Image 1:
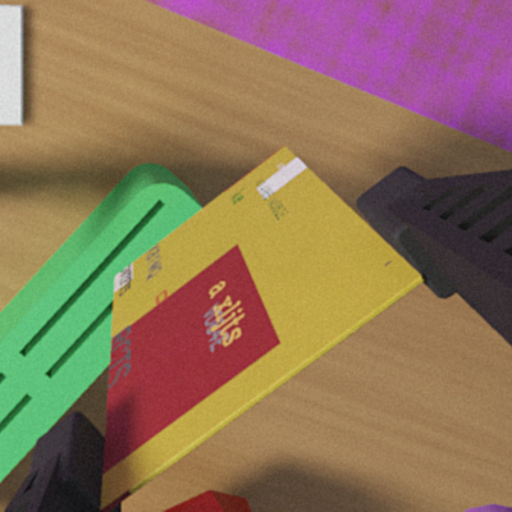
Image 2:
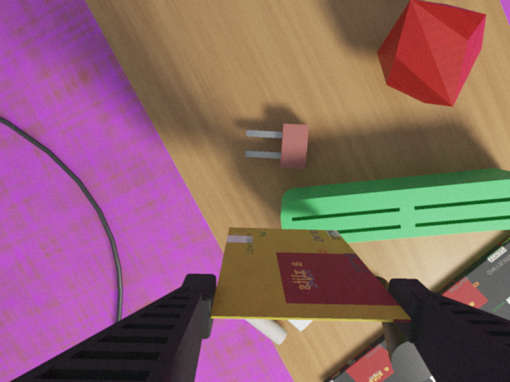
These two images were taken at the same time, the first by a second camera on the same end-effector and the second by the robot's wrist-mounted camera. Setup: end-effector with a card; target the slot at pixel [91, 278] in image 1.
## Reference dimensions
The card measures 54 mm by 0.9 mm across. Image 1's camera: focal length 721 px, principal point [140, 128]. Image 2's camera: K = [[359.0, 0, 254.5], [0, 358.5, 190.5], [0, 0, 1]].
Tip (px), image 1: [199, 212]
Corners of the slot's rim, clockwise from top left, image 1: [158, 199], [164, 205], [25, 356], [19, 351]
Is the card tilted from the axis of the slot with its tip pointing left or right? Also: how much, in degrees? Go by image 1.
5° right
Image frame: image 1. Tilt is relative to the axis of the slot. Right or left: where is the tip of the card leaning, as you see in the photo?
right
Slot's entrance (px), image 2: [346, 231]
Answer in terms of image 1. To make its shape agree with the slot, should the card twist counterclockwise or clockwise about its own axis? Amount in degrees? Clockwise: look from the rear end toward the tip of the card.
8° counterclockwise
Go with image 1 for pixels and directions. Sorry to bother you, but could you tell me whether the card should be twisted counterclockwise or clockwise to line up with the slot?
Counterclockwise
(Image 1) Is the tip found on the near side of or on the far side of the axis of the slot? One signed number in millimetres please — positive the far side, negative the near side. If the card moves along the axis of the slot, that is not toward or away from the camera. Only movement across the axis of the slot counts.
-10.9
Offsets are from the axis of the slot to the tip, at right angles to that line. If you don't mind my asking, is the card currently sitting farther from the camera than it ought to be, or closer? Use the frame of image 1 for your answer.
closer
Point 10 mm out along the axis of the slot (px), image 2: [349, 237]
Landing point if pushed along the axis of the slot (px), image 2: [283, 224]
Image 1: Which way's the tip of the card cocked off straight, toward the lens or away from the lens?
Toward
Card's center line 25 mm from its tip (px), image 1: [210, 246]
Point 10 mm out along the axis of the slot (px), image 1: [92, 291]
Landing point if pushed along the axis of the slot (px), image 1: [194, 205]
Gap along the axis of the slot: 9.2 mm
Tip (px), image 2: [282, 229]
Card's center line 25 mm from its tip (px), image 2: [288, 245]
